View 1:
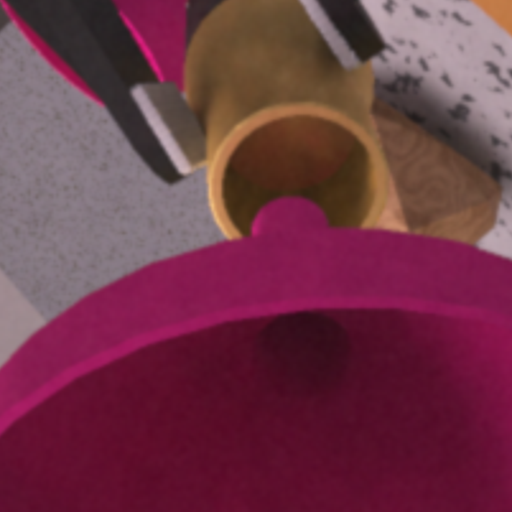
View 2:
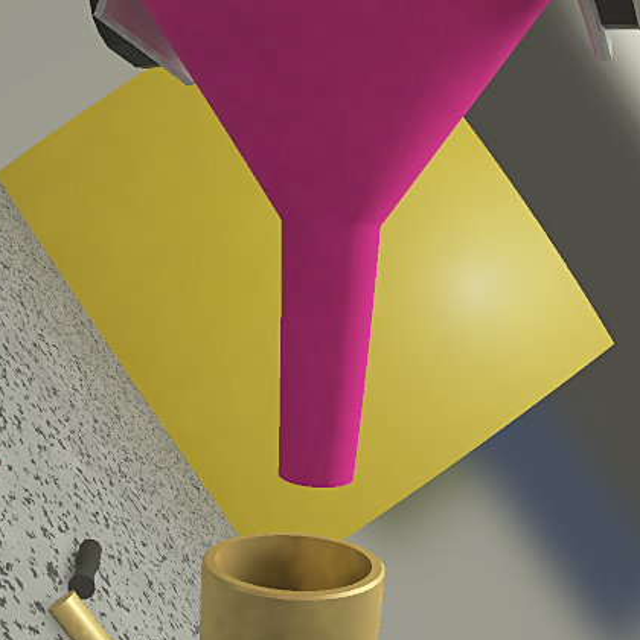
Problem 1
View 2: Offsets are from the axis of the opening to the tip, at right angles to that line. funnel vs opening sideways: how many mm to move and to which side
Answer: 2 mm, left

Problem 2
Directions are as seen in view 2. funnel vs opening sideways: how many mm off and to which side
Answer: 2 mm, right

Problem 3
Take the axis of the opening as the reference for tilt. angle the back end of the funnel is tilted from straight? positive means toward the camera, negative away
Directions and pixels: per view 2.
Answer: +3°

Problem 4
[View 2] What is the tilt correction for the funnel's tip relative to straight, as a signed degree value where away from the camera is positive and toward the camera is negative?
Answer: -3°
